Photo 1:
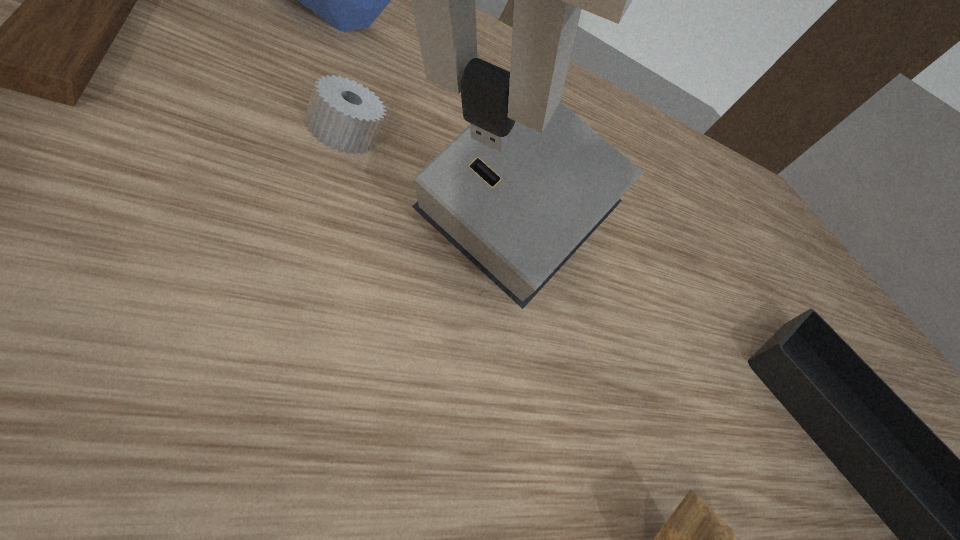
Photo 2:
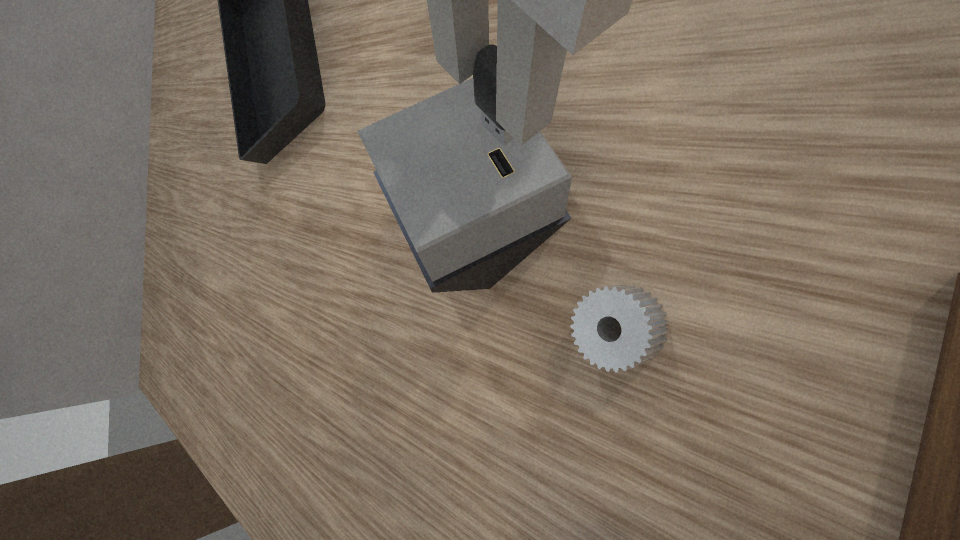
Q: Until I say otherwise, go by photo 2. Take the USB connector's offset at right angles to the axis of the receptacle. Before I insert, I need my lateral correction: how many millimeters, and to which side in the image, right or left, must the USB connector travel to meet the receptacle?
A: 0.6 mm, right
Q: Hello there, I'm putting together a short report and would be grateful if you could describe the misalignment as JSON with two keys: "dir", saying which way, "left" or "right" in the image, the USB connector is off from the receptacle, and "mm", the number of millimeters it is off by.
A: {"dir": "left", "mm": 0.6}
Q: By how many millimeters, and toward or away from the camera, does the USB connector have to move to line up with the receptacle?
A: 2.1 mm away from the camera.
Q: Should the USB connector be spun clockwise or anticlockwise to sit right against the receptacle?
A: clockwise
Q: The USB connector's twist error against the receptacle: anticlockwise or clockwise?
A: The twist error is anticlockwise.
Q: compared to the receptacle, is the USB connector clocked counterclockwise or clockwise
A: counterclockwise
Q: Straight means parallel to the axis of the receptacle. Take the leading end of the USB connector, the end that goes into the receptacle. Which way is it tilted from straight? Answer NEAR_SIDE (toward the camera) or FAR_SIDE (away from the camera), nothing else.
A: FAR_SIDE
